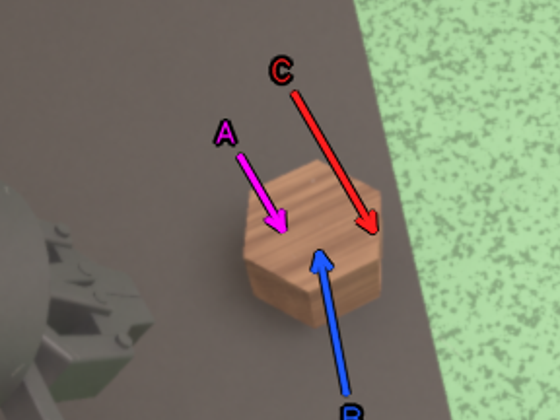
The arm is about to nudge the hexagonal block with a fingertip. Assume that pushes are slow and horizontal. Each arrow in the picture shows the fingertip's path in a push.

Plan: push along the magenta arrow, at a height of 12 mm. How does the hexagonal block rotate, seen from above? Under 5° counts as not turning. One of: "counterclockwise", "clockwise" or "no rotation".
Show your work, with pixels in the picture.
The push goes from (240, 156) to (282, 229).
In the picture, it goes mostly down.
The center of mass is at (316, 244). Projected to the push's height, it's at (317, 250).
The push's line passes left of the center of mass.
Pushing down, left of the center of mass, turns it counterclockwise.
Answer: counterclockwise
